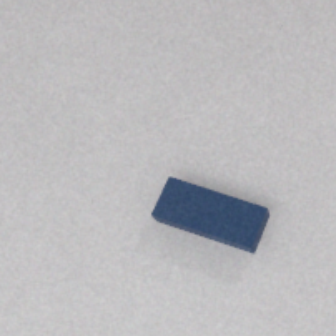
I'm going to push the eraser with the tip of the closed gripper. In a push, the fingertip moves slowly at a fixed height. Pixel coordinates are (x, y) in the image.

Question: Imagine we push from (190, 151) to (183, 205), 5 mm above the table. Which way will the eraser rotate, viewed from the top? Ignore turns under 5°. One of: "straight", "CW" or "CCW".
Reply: CCW
